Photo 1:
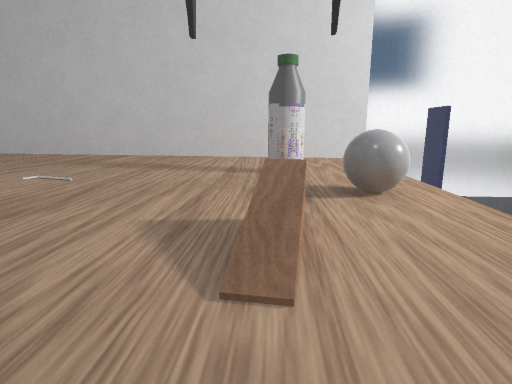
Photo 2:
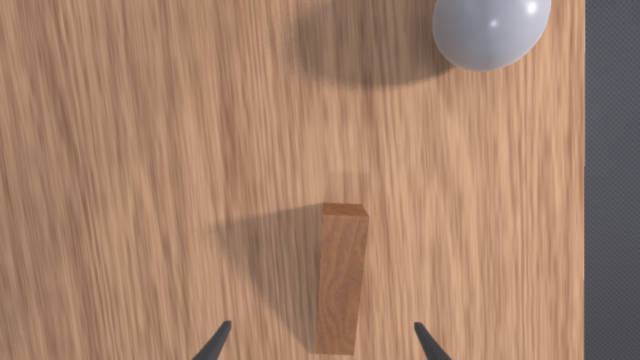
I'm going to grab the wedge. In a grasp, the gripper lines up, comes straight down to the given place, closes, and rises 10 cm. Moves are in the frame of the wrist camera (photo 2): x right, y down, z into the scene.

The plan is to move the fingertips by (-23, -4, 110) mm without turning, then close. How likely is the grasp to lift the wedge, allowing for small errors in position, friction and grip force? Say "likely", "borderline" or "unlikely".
unlikely

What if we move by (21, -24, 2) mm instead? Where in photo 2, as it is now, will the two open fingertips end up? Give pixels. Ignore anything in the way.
(282, 266) and (462, 267)

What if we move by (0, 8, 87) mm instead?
(264, 282) and (379, 283)

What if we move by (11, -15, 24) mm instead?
(266, 273) and (423, 274)

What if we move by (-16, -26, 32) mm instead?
(216, 248) and (367, 249)

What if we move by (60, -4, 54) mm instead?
(358, 279) and (493, 280)

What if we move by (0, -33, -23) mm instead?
(215, 259) and (431, 261)

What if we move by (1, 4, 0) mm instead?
(234, 334) and (417, 335)
